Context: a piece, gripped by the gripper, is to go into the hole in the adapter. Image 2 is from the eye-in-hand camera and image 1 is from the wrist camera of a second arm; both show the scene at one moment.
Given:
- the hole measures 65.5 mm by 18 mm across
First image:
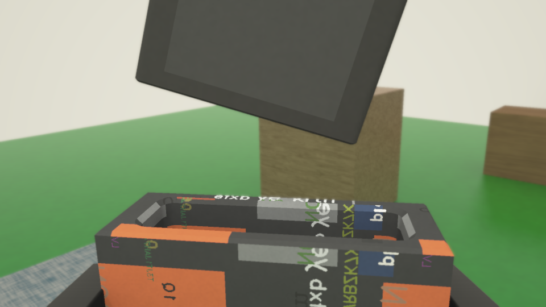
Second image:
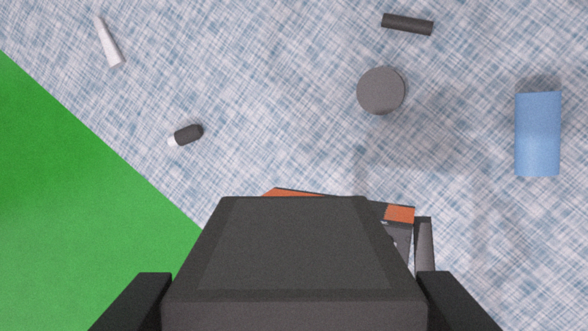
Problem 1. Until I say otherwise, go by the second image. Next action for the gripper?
Swing the piece's rear end 17° left, pivoting on its leading end. Turn it 4° clockwise, as seen from its rear end. Shift the piece 8 mm right and 21 mm down in the image. Then slide it straight in.
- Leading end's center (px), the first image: (248, 108)
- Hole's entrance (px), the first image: (272, 215)
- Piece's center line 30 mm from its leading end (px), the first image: (276, 3)
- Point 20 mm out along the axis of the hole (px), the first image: (271, 139)
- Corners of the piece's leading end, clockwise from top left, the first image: (135, 81), (154, 75), (348, 133), (354, 145)
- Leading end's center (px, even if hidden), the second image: (293, 213)
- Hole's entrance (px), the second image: (324, 243)
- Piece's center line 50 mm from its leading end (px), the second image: (294, 260)
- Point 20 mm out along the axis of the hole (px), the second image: (314, 257)
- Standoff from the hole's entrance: 24 mm
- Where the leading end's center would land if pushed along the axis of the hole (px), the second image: (308, 200)
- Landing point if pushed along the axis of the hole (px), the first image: (250, 188)
